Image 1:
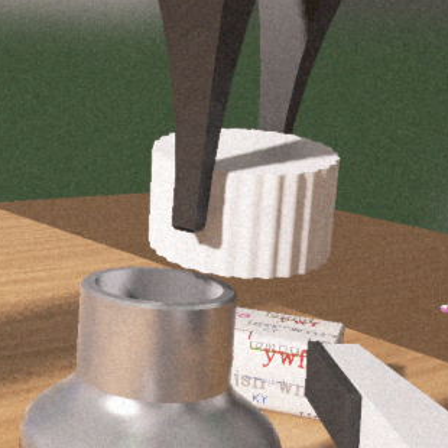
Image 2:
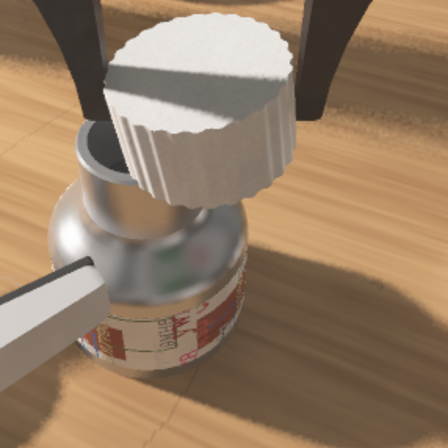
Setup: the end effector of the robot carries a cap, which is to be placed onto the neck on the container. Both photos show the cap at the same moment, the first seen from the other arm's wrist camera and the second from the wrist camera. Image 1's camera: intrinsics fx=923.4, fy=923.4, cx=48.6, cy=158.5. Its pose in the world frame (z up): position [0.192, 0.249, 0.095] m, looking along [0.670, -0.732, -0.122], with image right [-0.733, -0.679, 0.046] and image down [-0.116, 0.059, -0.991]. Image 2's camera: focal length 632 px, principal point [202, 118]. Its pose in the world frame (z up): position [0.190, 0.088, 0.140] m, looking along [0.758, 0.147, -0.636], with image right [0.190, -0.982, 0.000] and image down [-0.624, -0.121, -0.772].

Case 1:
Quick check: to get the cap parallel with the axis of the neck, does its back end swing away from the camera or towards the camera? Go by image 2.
away

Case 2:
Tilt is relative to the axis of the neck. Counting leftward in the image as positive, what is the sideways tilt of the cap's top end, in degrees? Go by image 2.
8°

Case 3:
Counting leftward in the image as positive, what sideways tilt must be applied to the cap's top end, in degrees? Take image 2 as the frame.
-8°

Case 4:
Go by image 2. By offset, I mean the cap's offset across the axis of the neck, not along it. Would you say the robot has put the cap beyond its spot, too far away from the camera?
No

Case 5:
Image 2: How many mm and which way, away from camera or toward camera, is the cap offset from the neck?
10 mm toward the camera.
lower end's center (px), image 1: [237, 244]
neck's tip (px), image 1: [158, 284]
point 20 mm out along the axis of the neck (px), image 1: [165, 172]
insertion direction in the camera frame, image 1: [-0.05, 0.99, 0.12]
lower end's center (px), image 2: [210, 141]
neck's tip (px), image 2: [141, 136]
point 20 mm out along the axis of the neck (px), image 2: [134, 54]
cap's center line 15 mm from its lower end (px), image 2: [199, 79]
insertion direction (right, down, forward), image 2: [0.00, 0.77, 0.64]
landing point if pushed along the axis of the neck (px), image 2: [210, 166]
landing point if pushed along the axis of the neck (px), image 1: [235, 278]
